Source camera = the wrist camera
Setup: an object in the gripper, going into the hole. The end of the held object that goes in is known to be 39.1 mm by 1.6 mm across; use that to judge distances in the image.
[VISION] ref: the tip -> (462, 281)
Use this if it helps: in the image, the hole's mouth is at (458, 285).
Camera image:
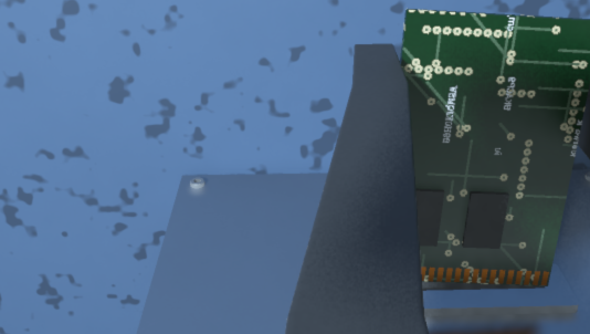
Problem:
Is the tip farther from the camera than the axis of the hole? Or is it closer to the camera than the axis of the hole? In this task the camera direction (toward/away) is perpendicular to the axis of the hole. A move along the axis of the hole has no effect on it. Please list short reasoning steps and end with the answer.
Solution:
Tip at (462, 281), hole at (458, 285)
Gap along the axis ≈ 4.9 mm
Pushed straight in, it lands at (460, 298)
Its miss has a component of 12.6 px closer to the camera
Scale that way ≈ 2.84 px/mm
Offset = 12.6 / 2.84 = 4.4 mm
Final answer: Closer
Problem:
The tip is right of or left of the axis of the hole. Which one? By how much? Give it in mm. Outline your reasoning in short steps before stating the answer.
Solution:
Tip at (462, 281), hole at (458, 285)
Gap along the axis ≈ 4.9 mm
Pushed straight in, it lands at (460, 298)
Its miss has a component of 3.0 px right
Scale that way ≈ 4.43 px/mm
Offset = 3.0 / 4.43 = 0.7 mm
Final answer: 0.7 mm right
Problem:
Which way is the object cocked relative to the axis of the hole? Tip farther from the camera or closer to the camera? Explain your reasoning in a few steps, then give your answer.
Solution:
If it were straight, the object would be seen about 51° from end-on
It's seen about 57° from end-on
Its rear end leans 57 - 51 = 6° farther from the camera, so its tip points closer to the camera
Final answer: Closer
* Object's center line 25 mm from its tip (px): (477, 182)
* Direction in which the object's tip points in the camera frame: [-0.06, 0.95, 0.32]
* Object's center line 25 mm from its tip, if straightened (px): (473, 187)
